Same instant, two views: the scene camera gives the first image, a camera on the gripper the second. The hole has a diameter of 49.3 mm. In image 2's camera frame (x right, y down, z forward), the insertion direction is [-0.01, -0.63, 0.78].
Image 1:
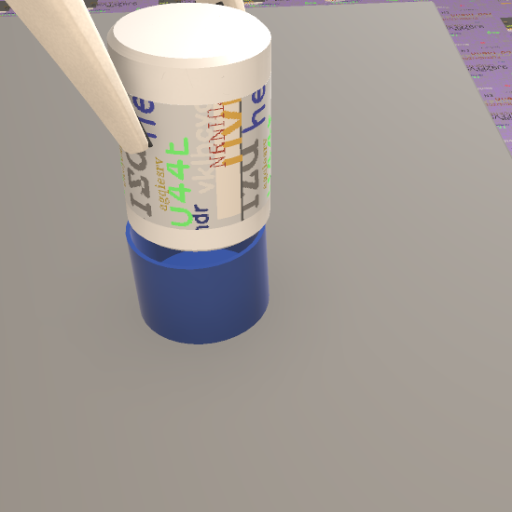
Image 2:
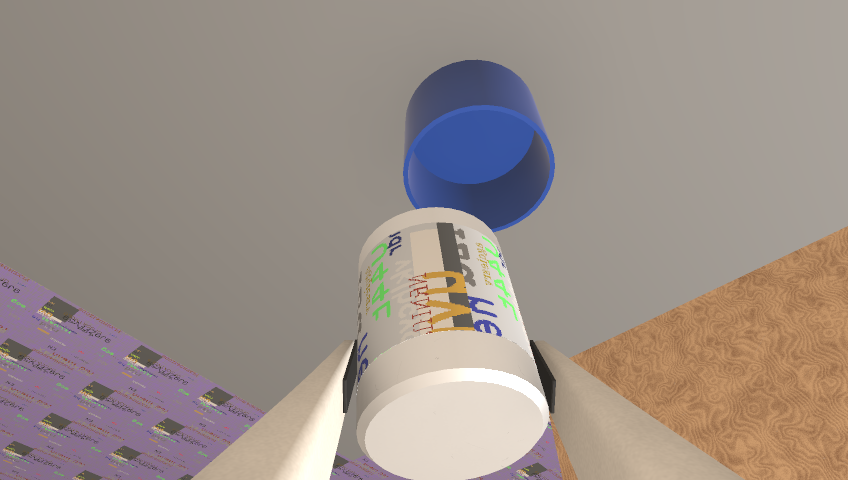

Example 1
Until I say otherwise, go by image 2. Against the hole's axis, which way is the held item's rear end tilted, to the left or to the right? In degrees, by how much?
4 degrees right
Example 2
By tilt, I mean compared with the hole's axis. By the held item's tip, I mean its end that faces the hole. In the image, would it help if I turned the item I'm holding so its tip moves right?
Yes
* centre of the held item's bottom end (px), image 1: (199, 214)
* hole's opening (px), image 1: (196, 224)
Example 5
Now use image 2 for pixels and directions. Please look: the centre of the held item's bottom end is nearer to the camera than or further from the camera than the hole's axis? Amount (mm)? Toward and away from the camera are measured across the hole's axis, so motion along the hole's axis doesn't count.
17 mm further
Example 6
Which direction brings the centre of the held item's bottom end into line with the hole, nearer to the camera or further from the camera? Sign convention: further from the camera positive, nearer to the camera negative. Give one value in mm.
-17
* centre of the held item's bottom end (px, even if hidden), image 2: (429, 261)
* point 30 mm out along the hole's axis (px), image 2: (486, 228)
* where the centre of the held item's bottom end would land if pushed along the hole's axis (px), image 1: (205, 266)
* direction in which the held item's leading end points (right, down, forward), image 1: [-0.05, 0.80, 0.59]
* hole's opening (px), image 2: (478, 175)
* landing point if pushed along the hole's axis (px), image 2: (428, 219)
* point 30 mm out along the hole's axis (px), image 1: (188, 157)
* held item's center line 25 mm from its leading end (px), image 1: (196, 149)
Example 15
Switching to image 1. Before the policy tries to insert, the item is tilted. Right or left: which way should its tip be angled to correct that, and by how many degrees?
Right, 3 degrees
